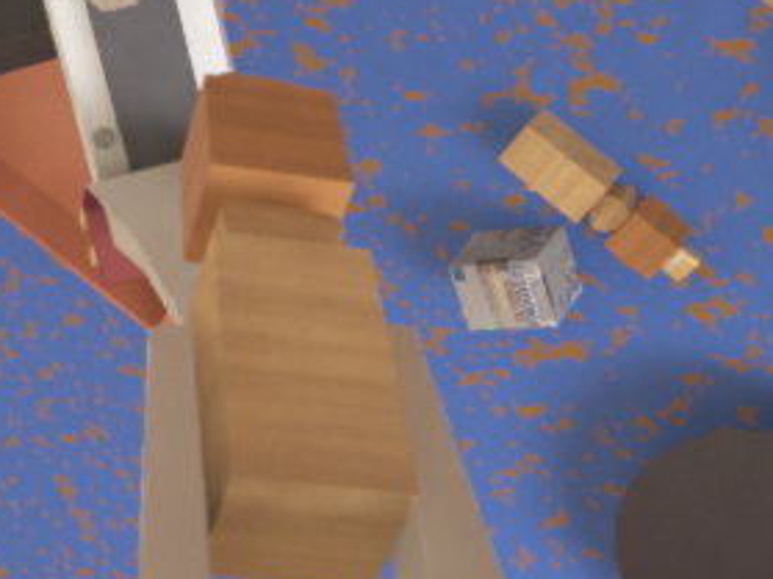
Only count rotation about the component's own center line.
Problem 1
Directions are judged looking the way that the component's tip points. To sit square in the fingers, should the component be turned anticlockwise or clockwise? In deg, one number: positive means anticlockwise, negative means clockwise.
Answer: 10

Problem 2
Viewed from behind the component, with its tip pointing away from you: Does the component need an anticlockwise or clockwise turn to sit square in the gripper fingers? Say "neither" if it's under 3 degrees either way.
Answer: anticlockwise

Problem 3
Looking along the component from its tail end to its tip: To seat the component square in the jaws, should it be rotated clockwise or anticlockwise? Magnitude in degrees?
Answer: 10 degrees anticlockwise
